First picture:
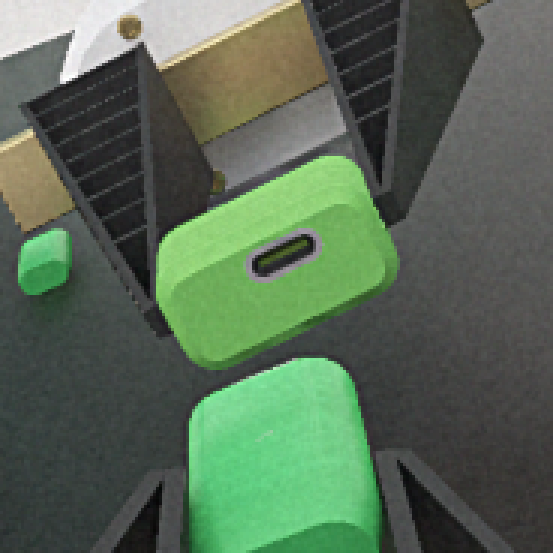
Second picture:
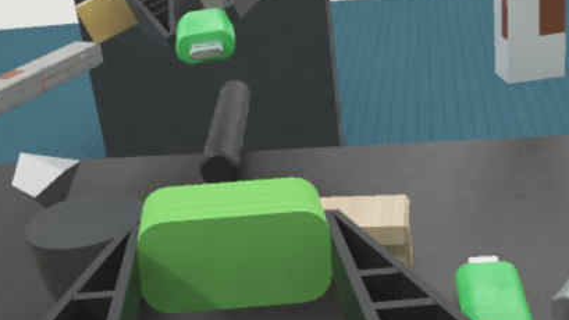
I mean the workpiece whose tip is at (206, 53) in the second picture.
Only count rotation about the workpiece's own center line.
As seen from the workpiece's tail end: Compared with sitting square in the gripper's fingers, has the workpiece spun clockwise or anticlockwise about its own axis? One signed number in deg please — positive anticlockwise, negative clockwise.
18
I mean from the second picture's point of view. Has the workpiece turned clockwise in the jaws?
yes
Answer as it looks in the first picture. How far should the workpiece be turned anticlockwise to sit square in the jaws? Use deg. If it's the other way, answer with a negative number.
-18
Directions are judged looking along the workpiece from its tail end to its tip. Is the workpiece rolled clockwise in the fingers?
no
